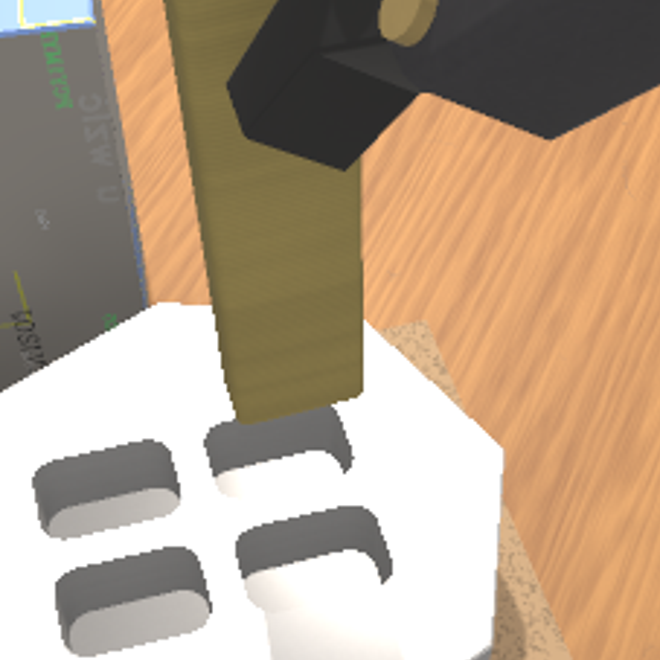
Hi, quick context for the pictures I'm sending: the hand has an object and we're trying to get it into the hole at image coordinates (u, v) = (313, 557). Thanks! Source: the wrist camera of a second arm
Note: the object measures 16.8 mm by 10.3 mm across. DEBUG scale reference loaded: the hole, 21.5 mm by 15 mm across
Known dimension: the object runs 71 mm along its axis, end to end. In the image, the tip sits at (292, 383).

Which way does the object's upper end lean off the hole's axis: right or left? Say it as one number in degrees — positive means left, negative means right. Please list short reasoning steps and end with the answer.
Tip at (292, 383)
30 mm back along its center line: (276, 196)
If it were straight, that would be at (286, 199)
The difference has a component of 10.1 px left
At about 9.36 px/mm, that's 10.1 / 9.36 = 1.1 mm
Its upper end leans asin(1.1 / 30) = 2° that way, so its tip points right
Final answer: 2
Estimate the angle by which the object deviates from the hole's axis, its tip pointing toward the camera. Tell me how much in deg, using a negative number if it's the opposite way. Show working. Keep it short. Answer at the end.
If it were straight, the object would be seen about 40° from end-on
It's seen about 41° from end-on
Its upper end leans 41 - 40 = 1° away from the camera, so its tip points toward the camera
Final answer: 1
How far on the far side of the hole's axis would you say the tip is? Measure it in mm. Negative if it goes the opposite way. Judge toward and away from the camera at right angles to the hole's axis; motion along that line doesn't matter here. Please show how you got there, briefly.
Tip at (292, 383), hole at (313, 557)
Gap along the axis ≈ 27.2 mm
Pushed straight in, it lands at (296, 504)
Its miss has a component of 53.0 px away from the camera
Scale that way ≈ 5.76 px/mm
Offset = 53.0 / 5.76 = 9.2 mm
Final answer: 9.2
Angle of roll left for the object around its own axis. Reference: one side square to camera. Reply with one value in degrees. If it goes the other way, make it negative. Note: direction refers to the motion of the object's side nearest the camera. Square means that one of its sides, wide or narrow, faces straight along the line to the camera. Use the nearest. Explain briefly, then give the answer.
Across its tip, its midline runs from (229, 398) to (355, 367)
Square to the camera, that would run from (227, 389) to (358, 377)
So it's rolled about 11° right
Final answer: -11
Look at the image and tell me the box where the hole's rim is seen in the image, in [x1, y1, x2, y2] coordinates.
[228, 498, 401, 618]
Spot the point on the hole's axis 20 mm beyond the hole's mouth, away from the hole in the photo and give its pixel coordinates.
(312, 474)
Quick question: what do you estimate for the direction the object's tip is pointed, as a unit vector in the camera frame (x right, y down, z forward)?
[0.08, 0.51, 0.86]
